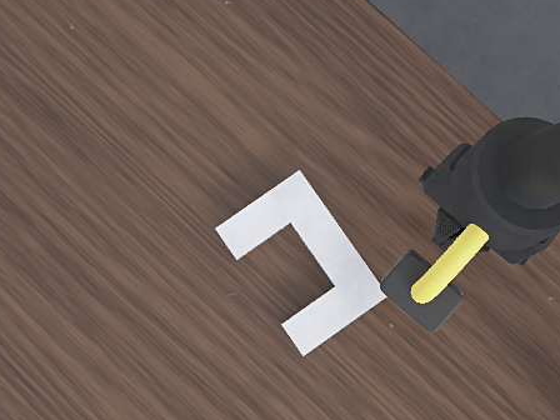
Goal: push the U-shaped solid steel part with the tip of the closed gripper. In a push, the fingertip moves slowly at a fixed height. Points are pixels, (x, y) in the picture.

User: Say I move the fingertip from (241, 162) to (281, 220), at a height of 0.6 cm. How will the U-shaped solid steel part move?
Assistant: It slides along with almost no turn.
